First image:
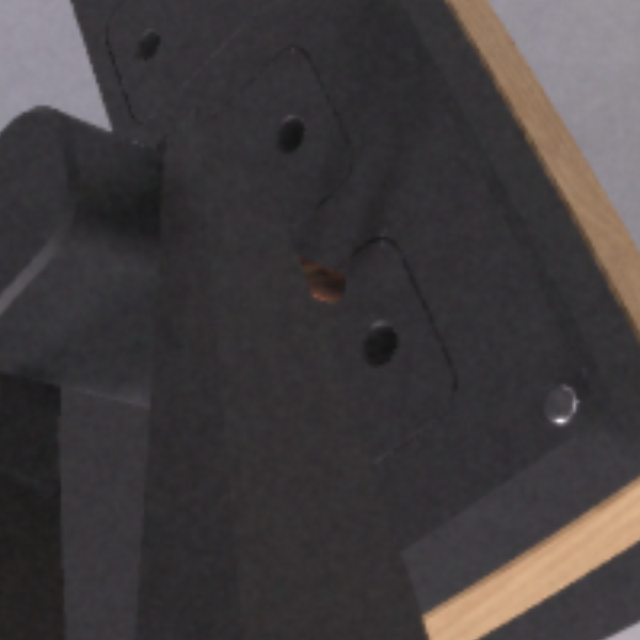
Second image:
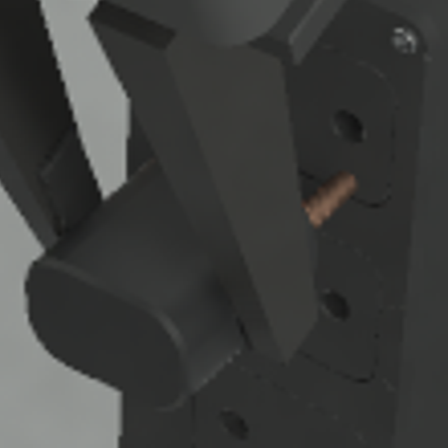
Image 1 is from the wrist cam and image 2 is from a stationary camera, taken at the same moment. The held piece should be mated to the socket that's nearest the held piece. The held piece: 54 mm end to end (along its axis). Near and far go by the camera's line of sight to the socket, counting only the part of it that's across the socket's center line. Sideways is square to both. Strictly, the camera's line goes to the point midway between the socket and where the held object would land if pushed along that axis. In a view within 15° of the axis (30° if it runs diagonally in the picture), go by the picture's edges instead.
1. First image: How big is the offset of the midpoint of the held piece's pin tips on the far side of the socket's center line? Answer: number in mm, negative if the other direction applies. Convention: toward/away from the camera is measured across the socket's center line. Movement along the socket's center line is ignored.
8.5

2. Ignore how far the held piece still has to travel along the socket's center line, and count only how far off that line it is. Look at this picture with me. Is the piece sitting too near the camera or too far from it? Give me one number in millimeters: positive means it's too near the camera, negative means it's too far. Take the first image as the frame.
-8.5 mm
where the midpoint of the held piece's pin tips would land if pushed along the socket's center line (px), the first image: (299, 332)
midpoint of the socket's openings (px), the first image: (330, 382)
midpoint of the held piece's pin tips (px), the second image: (299, 159)

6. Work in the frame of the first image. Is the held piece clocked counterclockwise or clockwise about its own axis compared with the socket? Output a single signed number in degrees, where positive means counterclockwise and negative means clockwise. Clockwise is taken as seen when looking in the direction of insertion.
3

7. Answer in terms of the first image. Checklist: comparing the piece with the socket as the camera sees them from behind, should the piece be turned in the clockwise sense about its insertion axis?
Yes
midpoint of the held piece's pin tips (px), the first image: (290, 329)
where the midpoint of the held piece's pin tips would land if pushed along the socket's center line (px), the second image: (305, 153)
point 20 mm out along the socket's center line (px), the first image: (230, 353)

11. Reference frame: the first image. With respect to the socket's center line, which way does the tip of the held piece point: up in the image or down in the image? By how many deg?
0°
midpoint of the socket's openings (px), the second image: (298, 103)

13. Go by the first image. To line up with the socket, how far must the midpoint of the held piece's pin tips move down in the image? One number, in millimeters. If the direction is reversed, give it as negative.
5.4

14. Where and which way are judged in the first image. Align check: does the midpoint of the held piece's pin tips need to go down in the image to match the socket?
yes
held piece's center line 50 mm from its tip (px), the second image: (116, 325)
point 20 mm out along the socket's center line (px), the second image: (227, 166)

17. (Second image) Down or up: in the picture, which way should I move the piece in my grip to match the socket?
up

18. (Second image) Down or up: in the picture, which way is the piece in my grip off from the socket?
down
